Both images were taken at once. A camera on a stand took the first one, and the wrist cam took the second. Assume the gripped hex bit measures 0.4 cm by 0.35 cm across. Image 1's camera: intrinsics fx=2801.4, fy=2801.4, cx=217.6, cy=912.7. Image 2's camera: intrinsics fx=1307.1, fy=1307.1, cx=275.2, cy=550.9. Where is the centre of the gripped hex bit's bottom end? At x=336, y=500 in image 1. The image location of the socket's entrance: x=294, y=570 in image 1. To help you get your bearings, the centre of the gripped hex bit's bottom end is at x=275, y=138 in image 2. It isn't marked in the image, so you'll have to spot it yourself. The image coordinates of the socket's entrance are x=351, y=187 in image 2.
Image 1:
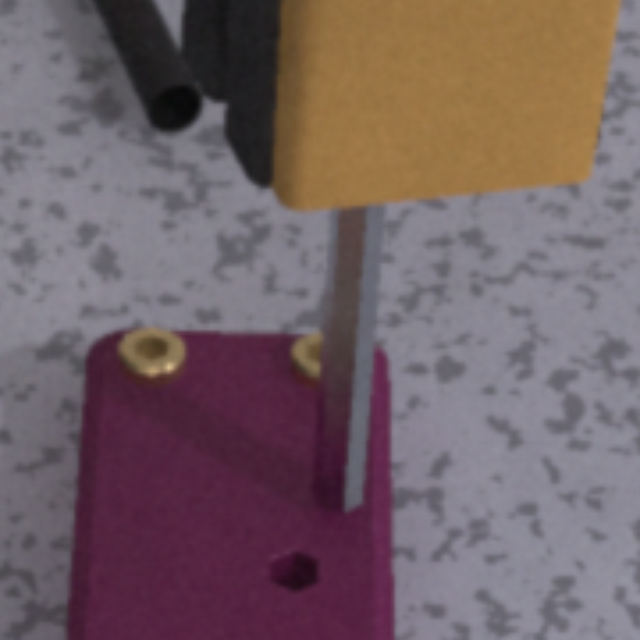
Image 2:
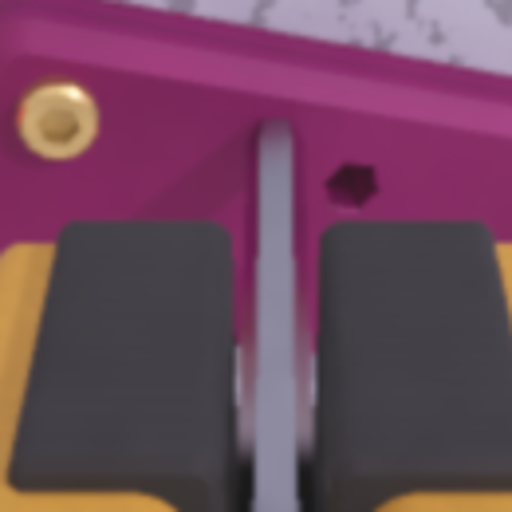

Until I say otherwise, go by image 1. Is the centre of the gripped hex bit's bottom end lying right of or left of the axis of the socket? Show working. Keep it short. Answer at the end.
Leading end at x=336, y=500, socket at x=294, y=570
Gap along the axis ≈ 0.5 mm
Pushed straight in, it lands at x=336, y=504
Its miss has a component of 37.4 px right
Scale that way ≈ 12.98 px/mm
Offset = 37.4 / 12.98 = 2.9 mm
=> right
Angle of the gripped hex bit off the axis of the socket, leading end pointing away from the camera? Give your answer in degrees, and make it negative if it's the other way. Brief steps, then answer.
Leading end at x=336, y=500
20 mm back along its center line: x=353, y=273
If it were straight, that would be at x=349, y=305
The difference has a component of 34.9 px away from the camera
At about 9.4 px/mm, that's 34.9 / 9.4 = 3.7 mm
Its tail end leans asin(3.7 / 20) = 11° that way, so its leading end points towards the camera
=> -11
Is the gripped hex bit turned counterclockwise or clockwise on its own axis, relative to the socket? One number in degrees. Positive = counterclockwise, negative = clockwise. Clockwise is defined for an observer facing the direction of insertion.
16
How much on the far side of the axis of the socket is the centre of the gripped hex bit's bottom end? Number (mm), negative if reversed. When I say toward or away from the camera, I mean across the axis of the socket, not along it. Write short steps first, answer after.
Image 1: leading end at x=336, y=500, socket at x=294, y=570
Image 2: leading end at x=275, y=138, socket at x=351, y=187
Let g be the gap along the axis, d the offset away from image 1's camera, and s the offset to the right in image 1
s ≈ 2.9 mm
In image 1 it looks 5.5 mm out along the axis: 0.68 g + 0.73 d - 0.01 s = 5.5
In image 2 it looks -5.1 mm out along the axis: 0.59 g - 0.5 d - 0.63 s = -5.1
Solving: g = 0.5 mm, d = 7.1 mm
=> 7.1
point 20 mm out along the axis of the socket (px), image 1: x=304, y=376
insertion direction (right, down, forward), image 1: [-0.01, 0.58, 0.81]
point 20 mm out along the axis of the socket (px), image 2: x=417, y=362
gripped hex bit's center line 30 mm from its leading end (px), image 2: x=275, y=407
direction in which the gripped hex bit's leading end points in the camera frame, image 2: [0.00, -0.71, 0.70]
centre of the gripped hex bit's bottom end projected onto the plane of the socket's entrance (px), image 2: x=274, y=135
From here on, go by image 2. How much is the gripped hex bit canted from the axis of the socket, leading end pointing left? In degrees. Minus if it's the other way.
-8
